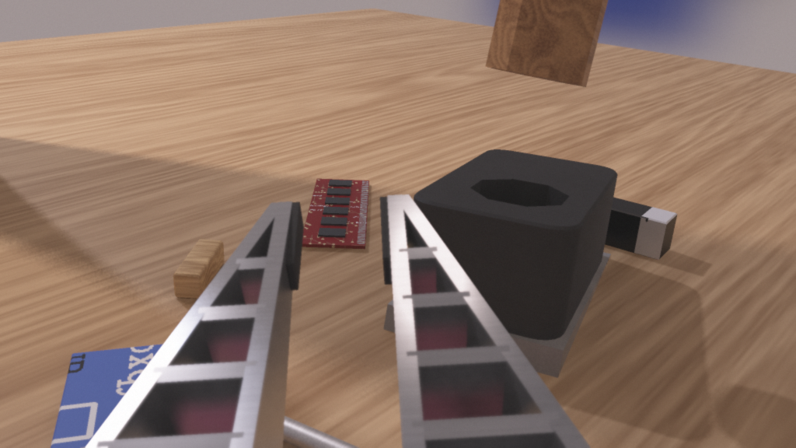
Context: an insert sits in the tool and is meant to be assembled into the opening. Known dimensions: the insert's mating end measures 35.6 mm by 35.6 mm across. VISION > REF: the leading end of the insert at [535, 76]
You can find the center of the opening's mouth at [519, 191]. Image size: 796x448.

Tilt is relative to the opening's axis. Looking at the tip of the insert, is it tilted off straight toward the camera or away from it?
Toward
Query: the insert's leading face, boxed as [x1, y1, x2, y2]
[486, 66, 585, 86]
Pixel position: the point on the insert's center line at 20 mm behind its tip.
[549, 21]
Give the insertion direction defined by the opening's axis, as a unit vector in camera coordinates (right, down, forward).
[-0.08, 0.94, 0.33]
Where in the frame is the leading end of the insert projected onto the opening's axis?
[535, 76]
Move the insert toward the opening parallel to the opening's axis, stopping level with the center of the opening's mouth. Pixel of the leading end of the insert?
[519, 191]
